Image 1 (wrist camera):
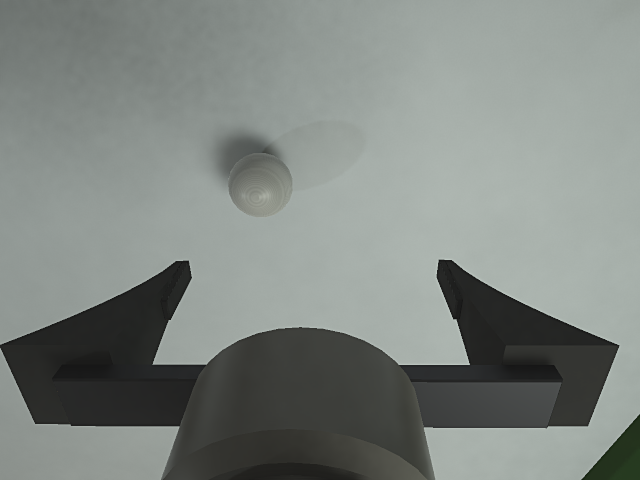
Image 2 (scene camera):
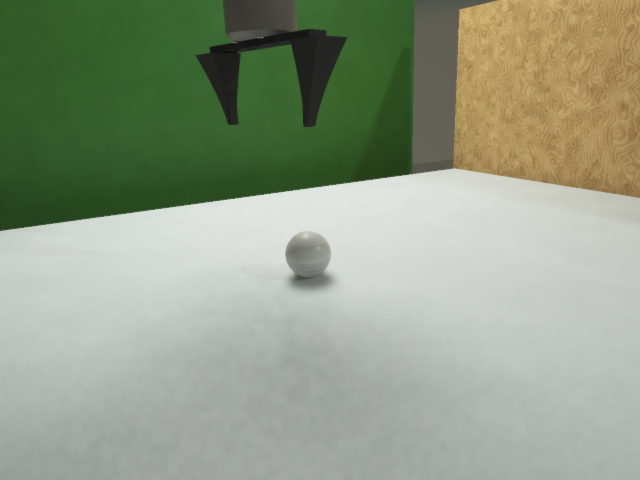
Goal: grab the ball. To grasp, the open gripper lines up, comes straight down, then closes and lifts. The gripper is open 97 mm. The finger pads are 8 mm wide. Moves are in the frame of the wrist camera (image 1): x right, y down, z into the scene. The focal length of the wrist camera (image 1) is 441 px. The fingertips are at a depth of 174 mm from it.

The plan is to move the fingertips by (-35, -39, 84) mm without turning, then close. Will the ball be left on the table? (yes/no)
yes

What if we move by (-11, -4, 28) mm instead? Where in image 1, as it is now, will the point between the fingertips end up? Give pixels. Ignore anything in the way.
(290, 254)

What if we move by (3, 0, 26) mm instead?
(320, 264)
